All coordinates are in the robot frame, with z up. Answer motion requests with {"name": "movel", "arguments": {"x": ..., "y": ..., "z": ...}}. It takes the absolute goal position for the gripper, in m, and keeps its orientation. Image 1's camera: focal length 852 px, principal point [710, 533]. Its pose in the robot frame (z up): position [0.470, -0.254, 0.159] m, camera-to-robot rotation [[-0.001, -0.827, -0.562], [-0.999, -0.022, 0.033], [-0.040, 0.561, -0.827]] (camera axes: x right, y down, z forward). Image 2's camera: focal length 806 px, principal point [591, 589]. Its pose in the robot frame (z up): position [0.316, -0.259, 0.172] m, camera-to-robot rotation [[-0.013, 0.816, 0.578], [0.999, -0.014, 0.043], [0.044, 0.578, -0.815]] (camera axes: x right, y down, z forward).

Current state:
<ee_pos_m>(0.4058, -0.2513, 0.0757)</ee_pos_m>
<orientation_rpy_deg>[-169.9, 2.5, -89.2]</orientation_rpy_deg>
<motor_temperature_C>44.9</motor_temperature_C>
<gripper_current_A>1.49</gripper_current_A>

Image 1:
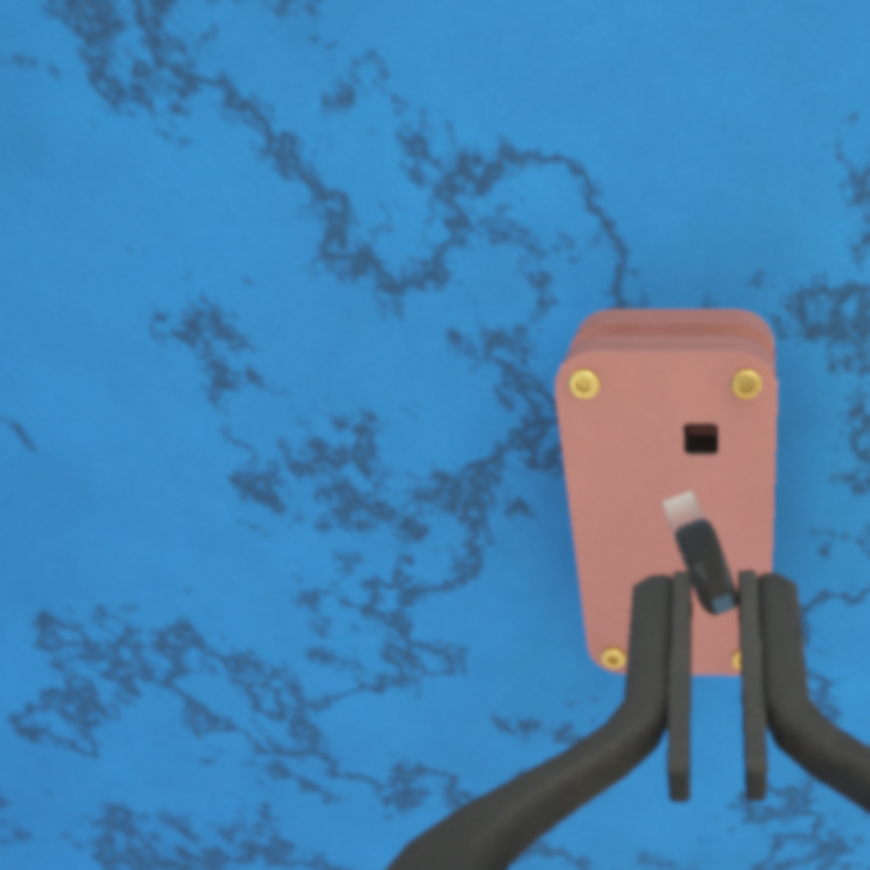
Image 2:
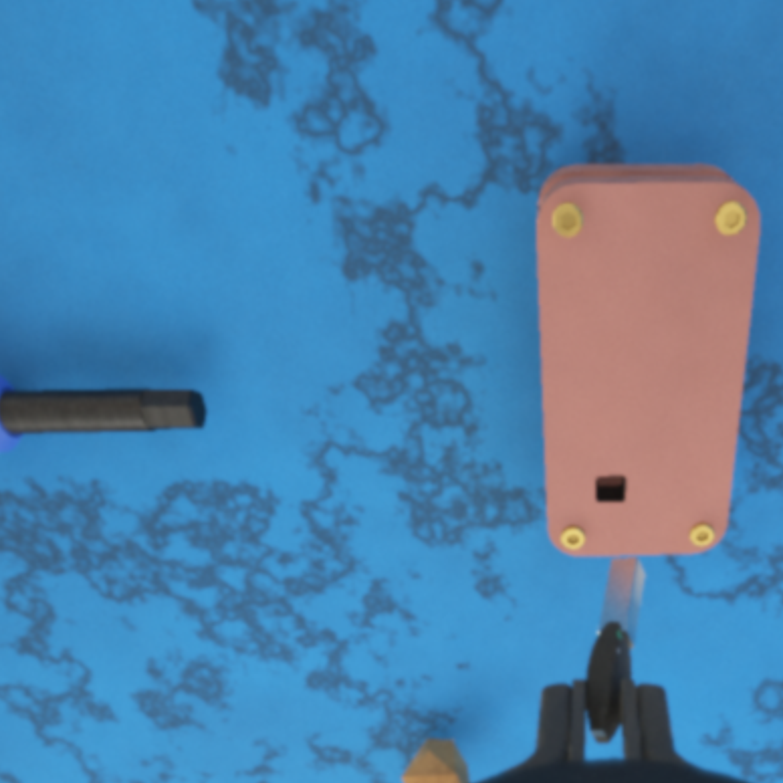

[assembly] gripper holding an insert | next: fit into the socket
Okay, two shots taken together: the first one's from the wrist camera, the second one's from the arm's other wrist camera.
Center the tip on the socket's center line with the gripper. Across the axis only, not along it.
{"name": "movel", "arguments": {"x": 0.4041, "y": -0.2528, "z": 0.0757}}

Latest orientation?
[-169.9, 2.5, -89.2]
